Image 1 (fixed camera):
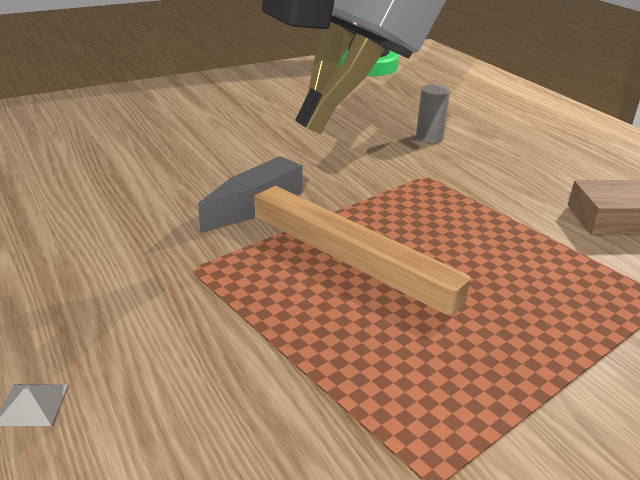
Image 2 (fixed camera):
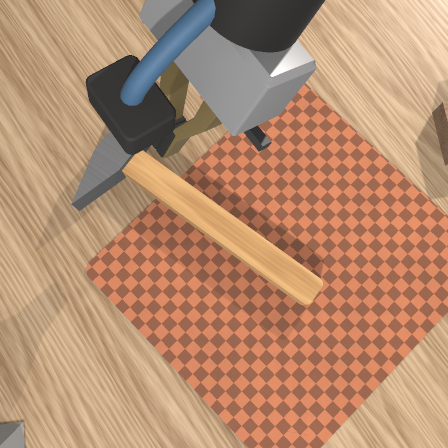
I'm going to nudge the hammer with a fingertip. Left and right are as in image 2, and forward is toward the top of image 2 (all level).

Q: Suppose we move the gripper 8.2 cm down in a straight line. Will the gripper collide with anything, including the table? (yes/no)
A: yes
